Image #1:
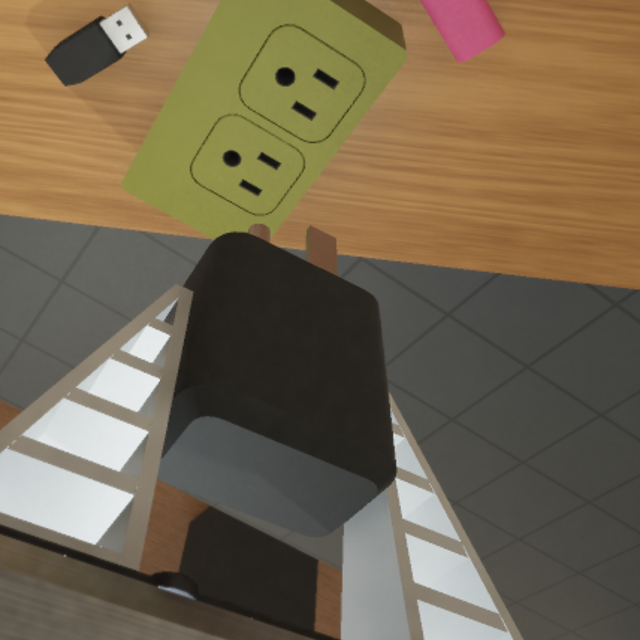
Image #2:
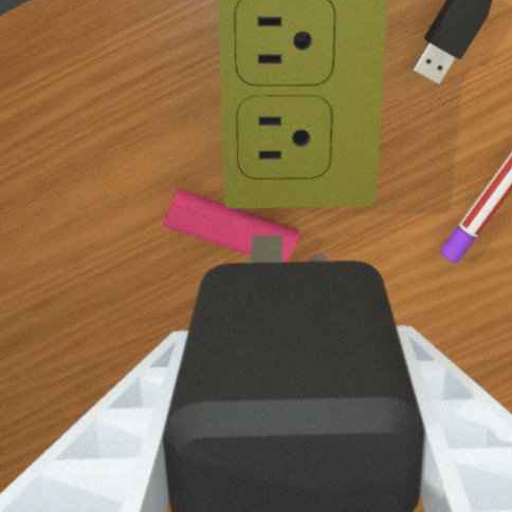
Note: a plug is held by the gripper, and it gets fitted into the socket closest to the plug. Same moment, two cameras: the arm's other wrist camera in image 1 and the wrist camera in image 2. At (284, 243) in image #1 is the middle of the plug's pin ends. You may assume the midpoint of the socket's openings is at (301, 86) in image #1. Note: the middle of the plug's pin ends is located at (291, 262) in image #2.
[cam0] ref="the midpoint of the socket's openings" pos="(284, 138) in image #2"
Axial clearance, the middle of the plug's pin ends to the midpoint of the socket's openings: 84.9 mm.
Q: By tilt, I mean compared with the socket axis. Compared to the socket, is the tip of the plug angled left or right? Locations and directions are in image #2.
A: Right.
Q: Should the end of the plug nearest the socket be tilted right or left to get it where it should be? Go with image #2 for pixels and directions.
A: left
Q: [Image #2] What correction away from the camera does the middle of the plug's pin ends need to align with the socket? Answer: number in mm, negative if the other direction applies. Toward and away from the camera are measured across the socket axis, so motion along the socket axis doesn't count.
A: -1
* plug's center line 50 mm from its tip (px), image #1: (268, 445)
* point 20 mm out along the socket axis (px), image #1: (296, 112)
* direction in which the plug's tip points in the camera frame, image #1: [0.06, -0.58, 0.82]
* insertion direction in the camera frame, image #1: [0.11, -0.56, 0.82]
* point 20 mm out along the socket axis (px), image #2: (287, 157)
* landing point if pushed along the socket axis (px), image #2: (278, 140)
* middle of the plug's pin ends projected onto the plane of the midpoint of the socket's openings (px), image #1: (308, 88)
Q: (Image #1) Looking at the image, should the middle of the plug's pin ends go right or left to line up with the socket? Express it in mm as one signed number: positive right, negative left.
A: -2
